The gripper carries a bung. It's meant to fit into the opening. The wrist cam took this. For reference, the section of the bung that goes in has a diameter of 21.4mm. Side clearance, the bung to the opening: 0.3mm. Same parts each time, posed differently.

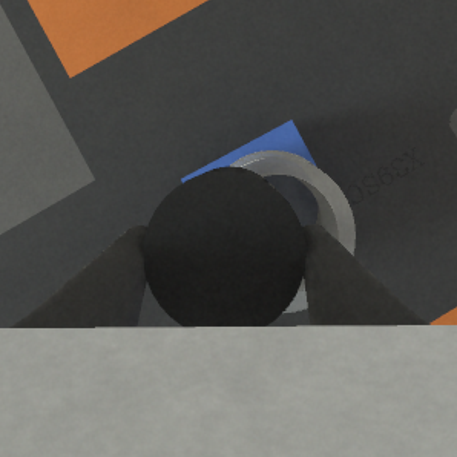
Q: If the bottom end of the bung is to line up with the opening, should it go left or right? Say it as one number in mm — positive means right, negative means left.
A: 9.1

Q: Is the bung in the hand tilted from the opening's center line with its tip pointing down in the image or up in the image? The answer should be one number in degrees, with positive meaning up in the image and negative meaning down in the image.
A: 3

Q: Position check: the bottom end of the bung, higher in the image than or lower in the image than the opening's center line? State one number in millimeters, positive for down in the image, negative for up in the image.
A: -2.5

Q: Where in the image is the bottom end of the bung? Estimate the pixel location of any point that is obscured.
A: (230, 222)

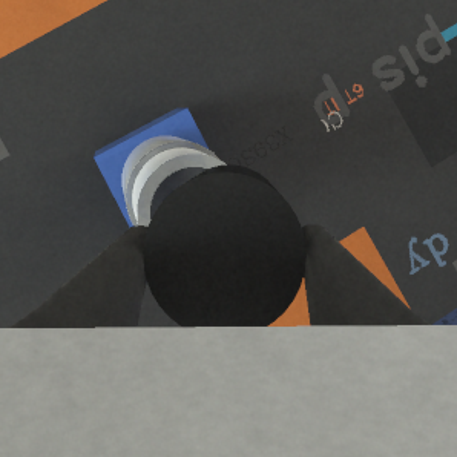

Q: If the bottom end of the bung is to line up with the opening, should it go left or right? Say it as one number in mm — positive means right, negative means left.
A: -0.1

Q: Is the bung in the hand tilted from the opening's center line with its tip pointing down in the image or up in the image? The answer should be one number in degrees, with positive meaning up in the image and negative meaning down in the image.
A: 0

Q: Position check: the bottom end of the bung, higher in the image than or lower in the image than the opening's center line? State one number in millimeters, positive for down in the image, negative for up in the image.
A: -5.2

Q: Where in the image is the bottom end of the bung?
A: (229, 220)

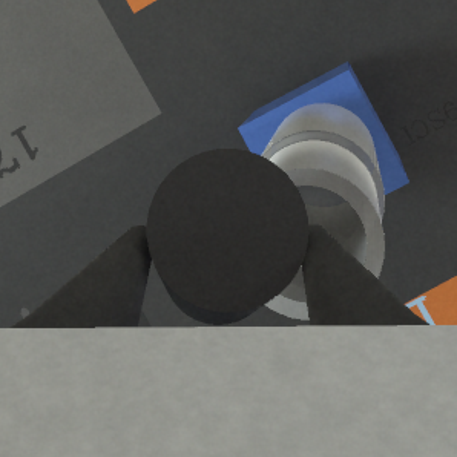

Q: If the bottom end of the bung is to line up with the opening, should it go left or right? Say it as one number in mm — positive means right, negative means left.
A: 14.0

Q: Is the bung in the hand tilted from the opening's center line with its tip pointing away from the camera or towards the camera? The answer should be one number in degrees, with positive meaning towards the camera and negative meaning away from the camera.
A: -26

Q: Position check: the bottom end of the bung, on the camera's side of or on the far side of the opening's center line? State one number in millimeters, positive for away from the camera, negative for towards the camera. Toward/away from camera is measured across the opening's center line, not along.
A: 6.7

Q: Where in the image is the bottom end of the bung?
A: (218, 265)

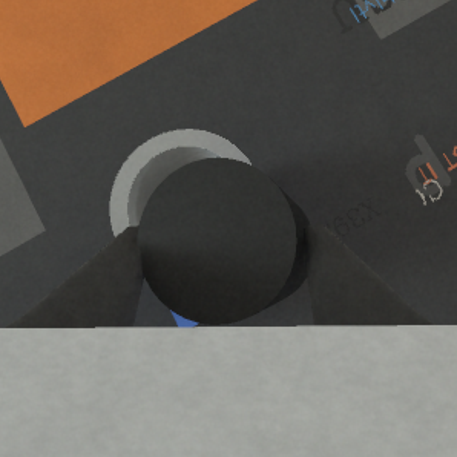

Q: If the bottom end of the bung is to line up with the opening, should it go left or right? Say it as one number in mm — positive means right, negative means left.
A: -13.3

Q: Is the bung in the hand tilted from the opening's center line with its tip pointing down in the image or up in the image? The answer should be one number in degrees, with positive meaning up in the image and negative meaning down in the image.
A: 1

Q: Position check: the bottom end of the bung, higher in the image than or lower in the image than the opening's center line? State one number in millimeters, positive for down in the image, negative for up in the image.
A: 7.5

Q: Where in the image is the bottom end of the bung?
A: (259, 246)

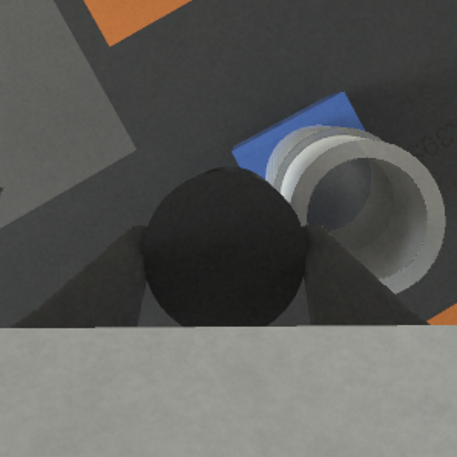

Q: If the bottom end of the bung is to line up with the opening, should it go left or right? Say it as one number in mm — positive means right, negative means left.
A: 25.0

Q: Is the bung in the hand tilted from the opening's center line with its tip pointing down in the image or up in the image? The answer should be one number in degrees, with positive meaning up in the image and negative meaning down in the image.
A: 0

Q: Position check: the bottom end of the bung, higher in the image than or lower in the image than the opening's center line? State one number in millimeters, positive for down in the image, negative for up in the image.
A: 0.6

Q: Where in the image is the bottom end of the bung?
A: (229, 222)

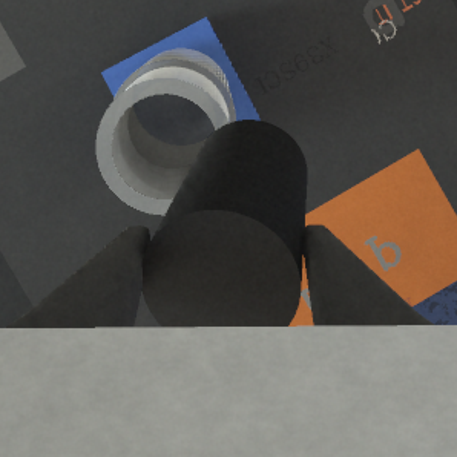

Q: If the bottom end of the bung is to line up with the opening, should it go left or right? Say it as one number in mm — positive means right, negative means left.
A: -16.8

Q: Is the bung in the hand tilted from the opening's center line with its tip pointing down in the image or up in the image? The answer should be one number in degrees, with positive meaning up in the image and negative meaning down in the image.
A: 15

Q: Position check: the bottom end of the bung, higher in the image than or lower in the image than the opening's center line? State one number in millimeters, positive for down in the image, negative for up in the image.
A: 0.8

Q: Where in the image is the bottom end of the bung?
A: (251, 171)

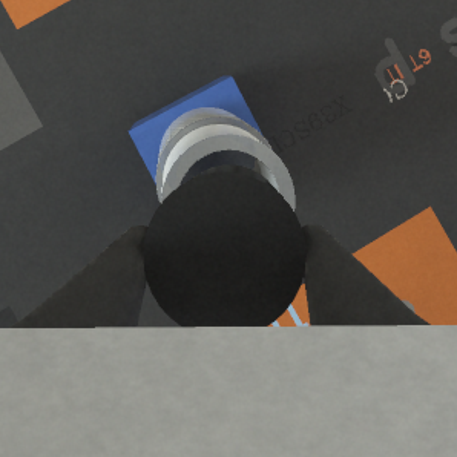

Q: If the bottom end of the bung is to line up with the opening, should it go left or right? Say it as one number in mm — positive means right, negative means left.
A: 1.7

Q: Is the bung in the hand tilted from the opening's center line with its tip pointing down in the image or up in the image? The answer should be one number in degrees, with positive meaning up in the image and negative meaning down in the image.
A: -2

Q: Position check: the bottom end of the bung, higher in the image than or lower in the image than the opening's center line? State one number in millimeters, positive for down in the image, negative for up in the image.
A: -0.6

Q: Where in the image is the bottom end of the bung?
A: (229, 220)

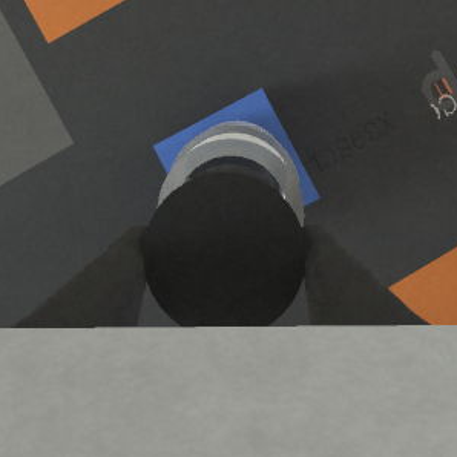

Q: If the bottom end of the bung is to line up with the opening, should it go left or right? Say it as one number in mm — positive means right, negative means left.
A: 0.0

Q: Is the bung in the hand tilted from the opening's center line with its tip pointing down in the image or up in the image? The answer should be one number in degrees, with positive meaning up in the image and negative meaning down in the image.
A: 0

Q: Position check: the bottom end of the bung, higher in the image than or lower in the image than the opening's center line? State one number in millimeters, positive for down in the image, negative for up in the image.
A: 0.0

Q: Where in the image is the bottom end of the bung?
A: (229, 220)
